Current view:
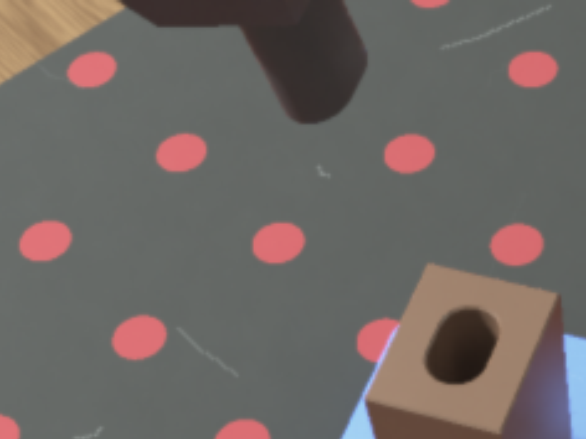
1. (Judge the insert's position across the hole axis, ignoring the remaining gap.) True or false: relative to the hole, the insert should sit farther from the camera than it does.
False

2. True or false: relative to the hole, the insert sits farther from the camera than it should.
True

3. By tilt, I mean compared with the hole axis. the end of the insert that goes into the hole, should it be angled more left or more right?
left

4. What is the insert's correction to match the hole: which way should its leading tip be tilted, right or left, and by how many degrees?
Left, 11 degrees

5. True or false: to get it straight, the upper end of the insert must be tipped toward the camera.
True

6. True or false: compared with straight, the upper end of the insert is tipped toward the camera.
False

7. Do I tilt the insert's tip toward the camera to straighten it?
No.

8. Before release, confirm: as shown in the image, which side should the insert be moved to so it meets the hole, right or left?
Right
